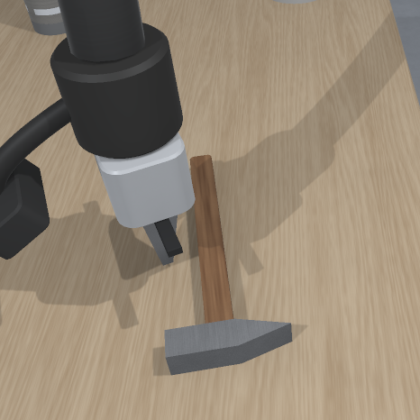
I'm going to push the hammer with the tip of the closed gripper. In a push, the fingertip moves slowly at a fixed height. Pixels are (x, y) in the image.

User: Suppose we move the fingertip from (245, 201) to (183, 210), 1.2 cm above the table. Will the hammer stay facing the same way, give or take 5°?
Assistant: No.
